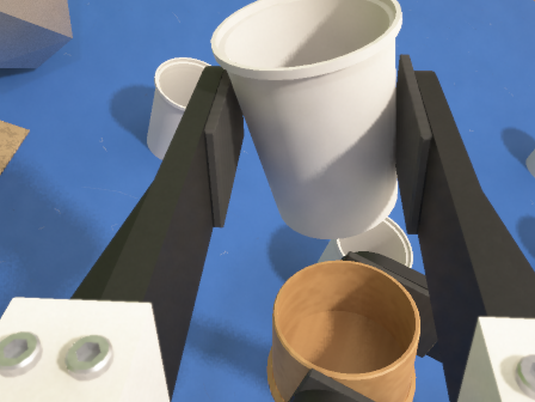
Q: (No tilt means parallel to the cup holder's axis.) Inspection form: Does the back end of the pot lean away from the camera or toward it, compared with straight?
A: The back end leans 4° toward the camera.
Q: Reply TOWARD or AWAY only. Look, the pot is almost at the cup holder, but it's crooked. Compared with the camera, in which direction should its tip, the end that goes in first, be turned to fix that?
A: TOWARD
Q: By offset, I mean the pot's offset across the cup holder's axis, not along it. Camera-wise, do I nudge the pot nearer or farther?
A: nearer
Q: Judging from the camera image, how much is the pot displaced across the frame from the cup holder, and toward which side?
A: 4.7 mm toward the left
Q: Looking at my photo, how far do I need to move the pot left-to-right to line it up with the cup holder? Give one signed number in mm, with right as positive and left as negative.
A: +4.7 mm
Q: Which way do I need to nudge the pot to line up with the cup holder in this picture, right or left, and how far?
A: Right, 4.7 mm
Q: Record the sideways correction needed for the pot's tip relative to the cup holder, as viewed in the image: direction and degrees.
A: Left, 11°
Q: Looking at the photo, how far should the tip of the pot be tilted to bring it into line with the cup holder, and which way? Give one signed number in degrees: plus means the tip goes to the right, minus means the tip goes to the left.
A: -11°
